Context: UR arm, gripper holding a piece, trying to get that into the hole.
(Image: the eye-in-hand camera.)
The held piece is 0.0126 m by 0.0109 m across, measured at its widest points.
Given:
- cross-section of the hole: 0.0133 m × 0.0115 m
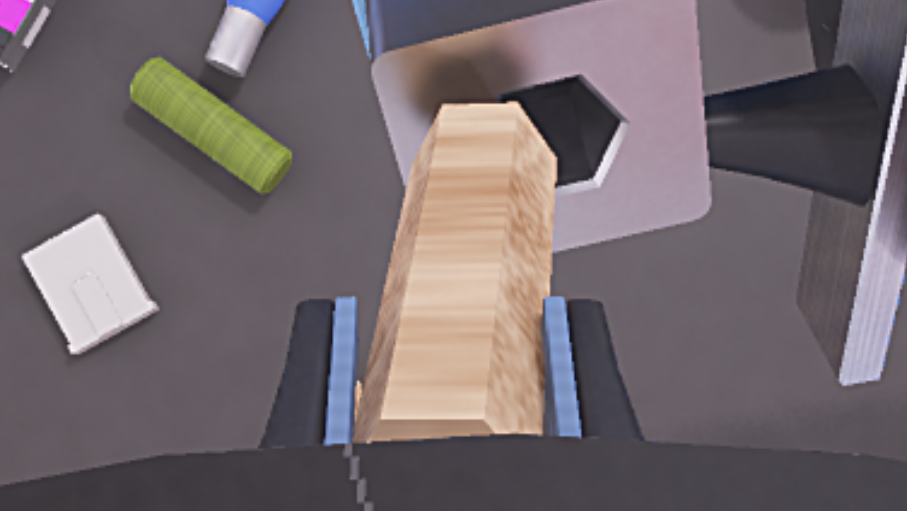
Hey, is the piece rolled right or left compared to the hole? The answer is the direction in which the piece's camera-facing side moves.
right
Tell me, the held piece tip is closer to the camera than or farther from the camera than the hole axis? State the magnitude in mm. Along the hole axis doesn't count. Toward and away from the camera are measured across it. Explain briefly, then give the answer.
Tip at [483, 160], hole at [551, 141]
Gap along the axis ≈ 5.3 mm
Pushed straight in, it lands at [477, 125]
Its miss has a component of 33.3 px closer to the camera
Scale that way ≈ 9.13 px/mm
Offset = 33.3 / 9.13 = 3.6 mm
Answer: closer, 3.6 mm
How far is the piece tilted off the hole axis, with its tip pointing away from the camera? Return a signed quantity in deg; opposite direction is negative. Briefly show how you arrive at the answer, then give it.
Tip at [483, 160]
30 mm back along its center line: [453, 382]
If it were straight, that would be at [532, 411]
The difference has a component of 39.0 px closer to the camera
At about 9.89 px/mm, that's 39.0 / 9.89 = 3.9 mm
Its tail end leans asin(3.9 / 30) = 7° that way, so its tip points farther from the camera
Answer: 7
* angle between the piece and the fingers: 7°
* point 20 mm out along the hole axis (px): [588, 286]
